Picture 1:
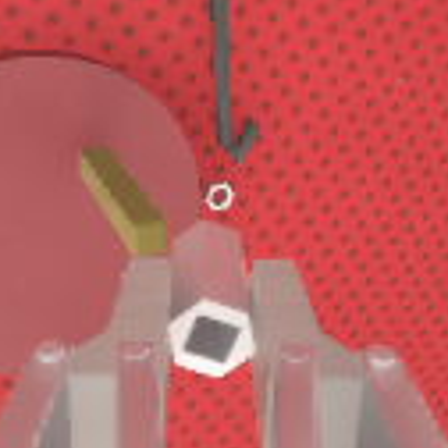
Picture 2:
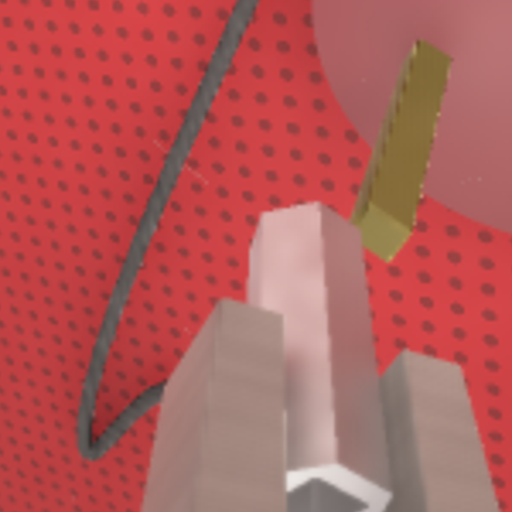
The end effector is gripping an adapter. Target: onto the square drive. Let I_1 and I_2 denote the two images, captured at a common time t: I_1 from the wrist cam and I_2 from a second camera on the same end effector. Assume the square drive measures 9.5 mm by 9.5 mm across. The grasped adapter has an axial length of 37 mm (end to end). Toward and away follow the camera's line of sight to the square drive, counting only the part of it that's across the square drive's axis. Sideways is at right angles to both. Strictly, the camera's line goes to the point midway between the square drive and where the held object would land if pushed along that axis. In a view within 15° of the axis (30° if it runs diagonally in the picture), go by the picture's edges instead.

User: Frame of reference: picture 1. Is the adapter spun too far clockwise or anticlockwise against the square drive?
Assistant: clockwise
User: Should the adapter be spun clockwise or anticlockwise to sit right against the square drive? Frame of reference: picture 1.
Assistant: anticlockwise
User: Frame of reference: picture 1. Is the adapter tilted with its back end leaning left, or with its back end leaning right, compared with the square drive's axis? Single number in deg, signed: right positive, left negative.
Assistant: -18
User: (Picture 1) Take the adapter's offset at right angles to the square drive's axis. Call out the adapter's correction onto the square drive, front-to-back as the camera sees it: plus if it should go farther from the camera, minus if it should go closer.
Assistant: -7.1 mm
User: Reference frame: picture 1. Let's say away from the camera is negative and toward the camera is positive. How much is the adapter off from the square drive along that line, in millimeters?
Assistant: -7.1 mm
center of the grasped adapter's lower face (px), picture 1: (209, 252)
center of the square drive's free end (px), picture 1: (151, 239)
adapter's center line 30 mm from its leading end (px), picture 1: (211, 320)
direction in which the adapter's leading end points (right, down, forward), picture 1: [0.00, -0.35, 0.94]
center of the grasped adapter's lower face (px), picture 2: (304, 239)
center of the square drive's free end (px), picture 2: (377, 236)
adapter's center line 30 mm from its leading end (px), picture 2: (313, 443)
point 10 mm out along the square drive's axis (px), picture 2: (364, 280)
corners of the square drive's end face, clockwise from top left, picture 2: (367, 209), (406, 235), (386, 262), (348, 236)
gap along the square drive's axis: 10.6 mm
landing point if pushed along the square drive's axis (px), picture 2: (321, 195)
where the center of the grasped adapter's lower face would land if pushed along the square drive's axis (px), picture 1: (193, 234)
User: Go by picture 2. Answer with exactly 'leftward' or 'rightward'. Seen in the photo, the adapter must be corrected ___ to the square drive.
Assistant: rightward
